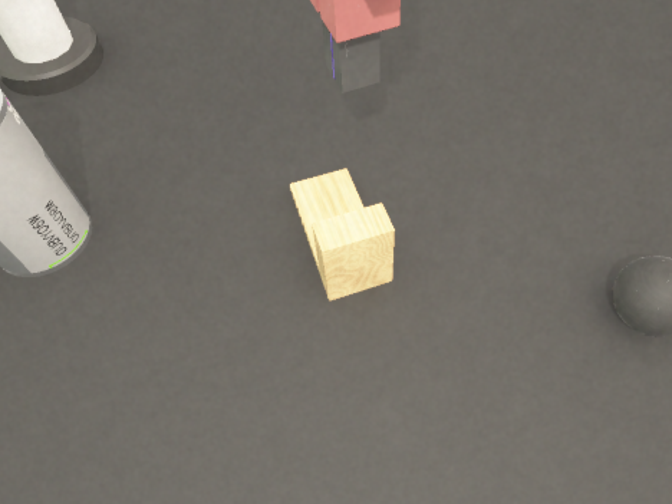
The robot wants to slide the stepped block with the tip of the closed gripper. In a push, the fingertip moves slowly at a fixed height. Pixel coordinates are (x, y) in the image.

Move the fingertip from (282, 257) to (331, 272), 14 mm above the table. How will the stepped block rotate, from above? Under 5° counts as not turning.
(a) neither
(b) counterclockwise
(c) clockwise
b

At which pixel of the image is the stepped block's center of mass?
(346, 239)

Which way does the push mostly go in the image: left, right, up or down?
right
